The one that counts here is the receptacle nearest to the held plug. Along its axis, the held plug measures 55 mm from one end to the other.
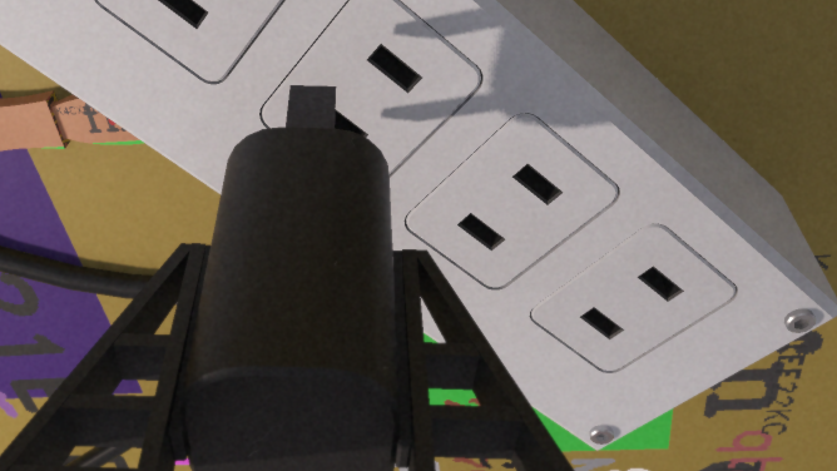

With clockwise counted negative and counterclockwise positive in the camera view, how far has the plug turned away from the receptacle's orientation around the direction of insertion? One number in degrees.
+36.5°
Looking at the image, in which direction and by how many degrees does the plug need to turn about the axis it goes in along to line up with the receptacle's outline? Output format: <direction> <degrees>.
clockwise 36.5
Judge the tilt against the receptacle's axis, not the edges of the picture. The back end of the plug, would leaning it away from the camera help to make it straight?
No
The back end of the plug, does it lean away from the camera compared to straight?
Yes
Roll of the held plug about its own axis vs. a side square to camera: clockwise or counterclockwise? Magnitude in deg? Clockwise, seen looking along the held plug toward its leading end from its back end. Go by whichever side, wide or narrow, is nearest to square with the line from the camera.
counterclockwise, 3.4°
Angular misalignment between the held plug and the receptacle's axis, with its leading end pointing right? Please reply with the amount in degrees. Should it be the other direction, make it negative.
-5.8
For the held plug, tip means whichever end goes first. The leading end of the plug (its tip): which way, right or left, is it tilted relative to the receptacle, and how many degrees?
Left, 5.8°
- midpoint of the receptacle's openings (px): (367, 98)
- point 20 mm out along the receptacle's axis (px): (355, 167)
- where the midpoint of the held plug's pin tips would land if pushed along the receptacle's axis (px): (322, 94)
